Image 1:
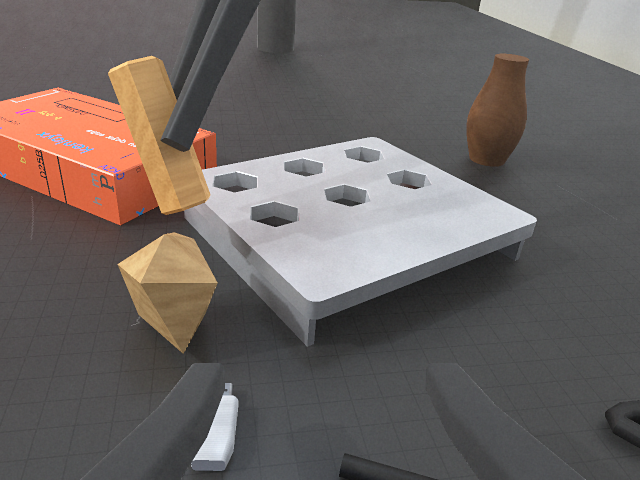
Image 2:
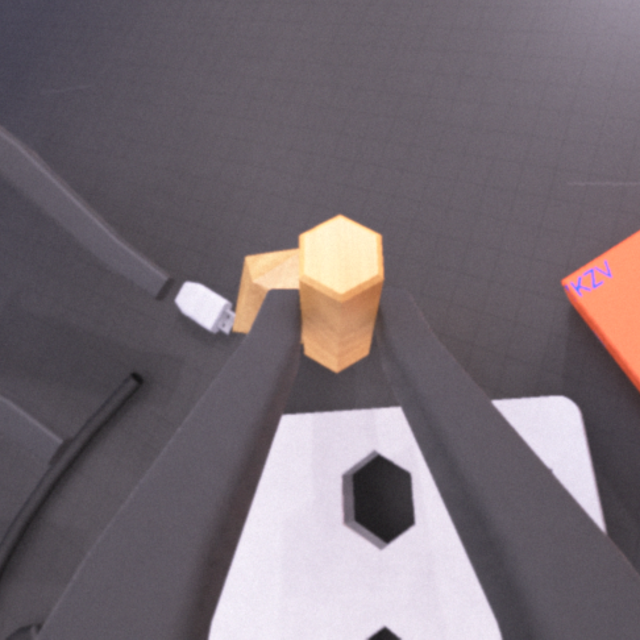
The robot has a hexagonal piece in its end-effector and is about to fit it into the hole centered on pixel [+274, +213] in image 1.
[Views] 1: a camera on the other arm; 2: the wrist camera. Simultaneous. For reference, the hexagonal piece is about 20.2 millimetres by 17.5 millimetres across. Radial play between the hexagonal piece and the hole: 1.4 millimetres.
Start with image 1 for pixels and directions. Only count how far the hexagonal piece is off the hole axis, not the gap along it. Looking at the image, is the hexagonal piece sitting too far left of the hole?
Yes

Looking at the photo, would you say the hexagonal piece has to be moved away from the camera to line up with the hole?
Yes

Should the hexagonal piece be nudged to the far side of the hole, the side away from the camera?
Yes

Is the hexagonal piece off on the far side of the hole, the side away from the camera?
No

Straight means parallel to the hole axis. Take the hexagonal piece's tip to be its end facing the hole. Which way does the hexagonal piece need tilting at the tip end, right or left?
Left

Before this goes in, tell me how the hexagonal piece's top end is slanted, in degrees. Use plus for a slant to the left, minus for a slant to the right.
+18.4°

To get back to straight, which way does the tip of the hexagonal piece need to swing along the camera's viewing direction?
Away from the camera

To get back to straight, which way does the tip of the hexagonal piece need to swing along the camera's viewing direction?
Away from the camera

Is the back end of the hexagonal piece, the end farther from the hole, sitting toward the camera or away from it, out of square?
Away from it
